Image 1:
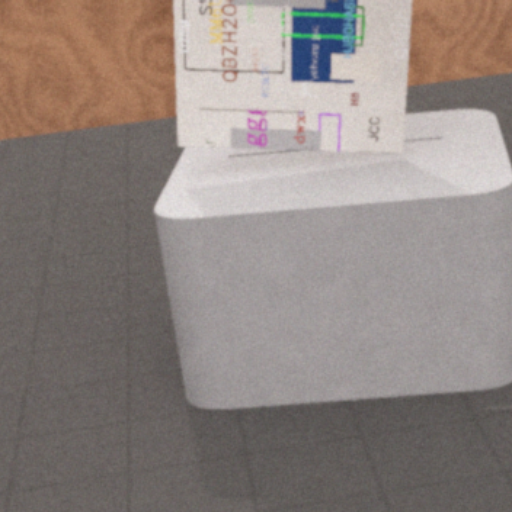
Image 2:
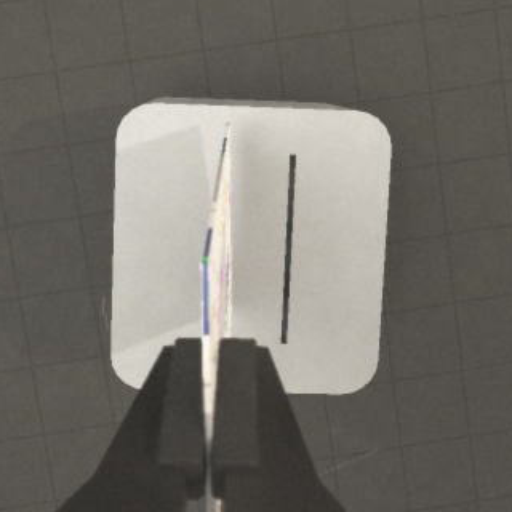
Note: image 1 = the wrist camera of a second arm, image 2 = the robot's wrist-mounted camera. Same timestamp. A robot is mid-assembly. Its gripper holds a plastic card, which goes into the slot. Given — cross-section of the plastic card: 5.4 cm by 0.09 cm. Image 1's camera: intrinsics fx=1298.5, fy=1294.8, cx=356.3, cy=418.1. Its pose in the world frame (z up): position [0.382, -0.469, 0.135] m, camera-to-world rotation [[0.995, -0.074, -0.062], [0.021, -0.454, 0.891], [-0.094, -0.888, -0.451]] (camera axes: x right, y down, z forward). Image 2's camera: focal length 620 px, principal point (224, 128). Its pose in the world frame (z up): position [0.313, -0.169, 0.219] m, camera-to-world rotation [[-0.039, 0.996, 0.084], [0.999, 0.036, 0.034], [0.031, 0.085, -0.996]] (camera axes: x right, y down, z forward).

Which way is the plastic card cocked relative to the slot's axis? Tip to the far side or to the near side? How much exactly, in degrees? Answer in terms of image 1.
4.5° to the far side
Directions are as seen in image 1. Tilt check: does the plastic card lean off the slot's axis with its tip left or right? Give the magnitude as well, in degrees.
7.5° left
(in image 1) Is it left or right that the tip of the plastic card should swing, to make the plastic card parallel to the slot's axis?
Right
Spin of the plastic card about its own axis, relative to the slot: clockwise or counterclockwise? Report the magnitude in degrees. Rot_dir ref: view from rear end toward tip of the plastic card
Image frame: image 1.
2.9° counterclockwise
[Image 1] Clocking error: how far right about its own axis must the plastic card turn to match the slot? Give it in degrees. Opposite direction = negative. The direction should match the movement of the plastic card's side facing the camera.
-2.9
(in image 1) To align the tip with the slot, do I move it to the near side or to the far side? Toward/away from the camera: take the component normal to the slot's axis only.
Far side
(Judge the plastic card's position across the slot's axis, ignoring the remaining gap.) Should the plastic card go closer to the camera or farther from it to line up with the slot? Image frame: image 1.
Farther
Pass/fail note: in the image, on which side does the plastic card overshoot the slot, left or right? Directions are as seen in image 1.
Left
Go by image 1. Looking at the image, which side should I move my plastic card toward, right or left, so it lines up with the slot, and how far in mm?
Right, 11 mm
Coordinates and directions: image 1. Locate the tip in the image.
(290, 149)
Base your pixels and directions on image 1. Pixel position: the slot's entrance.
(334, 147)
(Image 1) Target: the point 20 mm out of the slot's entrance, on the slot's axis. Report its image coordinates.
(326, 68)
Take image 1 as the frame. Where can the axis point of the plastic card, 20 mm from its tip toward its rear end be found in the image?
(292, 67)
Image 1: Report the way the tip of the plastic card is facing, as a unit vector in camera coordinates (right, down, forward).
[-0.04, 0.86, 0.51]
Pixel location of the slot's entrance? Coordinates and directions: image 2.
(288, 250)
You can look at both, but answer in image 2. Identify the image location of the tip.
(229, 219)
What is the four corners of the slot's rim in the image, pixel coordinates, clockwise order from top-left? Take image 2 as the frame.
(289, 156), (296, 156), (287, 341), (280, 341)
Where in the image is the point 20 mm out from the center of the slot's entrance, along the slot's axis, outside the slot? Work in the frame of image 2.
(299, 272)
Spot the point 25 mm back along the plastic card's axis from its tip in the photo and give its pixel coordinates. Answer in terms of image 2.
(225, 258)
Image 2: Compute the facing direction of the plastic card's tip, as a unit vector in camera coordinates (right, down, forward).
[0.04, -0.22, 0.97]
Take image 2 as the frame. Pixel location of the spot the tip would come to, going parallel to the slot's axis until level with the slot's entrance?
(228, 215)
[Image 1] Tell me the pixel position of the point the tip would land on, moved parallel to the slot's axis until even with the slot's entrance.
(293, 169)
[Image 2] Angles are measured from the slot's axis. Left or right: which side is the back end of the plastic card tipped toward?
Left
